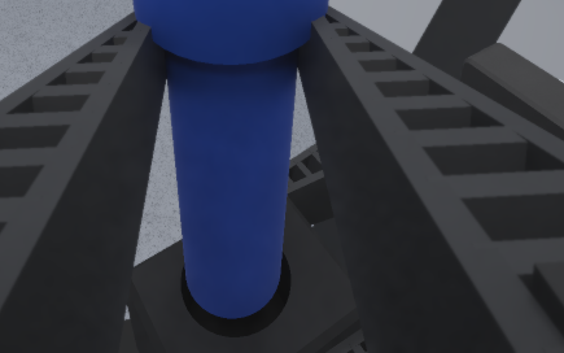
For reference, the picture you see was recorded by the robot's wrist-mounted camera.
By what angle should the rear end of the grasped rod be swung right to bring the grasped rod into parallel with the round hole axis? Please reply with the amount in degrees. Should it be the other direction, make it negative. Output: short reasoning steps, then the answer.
Tip at [233, 267]
50 mm back along its center line: [232, 167]
If it were straight, that would be at [229, 163]
The difference has a component of 3.2 px right
At about 3.8 px/mm, that's 3.2 / 3.8 = 0.8 mm
Its rear end leans asin(0.8 / 50) = 1° that way, so its tip points left
Final answer: -1
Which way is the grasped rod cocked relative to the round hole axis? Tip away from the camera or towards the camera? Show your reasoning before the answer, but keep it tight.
If it were straight, the grasped rod would be seen about 29° from end-on
It's seen about 28° from end-on
Its rear end leans 29 - 28 = 1° towards the camera, so its tip points away from the camera
Final answer: Away
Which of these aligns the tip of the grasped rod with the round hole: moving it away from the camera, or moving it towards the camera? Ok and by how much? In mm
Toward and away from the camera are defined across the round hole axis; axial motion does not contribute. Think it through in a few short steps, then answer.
Tip at [233, 267], round hole at [236, 277]
Gap along the axis ≈ 0.6 mm
Pushed straight in, it lands at [233, 268]
Its miss has a component of 8.8 px away from the camera
Scale that way ≈ 3.2 px/mm
Offset = 8.8 / 3.2 = 2.8 mm
Final answer: Towards, 2.8 mm
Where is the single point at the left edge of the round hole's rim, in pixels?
[180, 281]
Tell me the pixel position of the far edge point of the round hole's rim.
[234, 226]
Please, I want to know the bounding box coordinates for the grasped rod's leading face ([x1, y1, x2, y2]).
[185, 223, 280, 318]
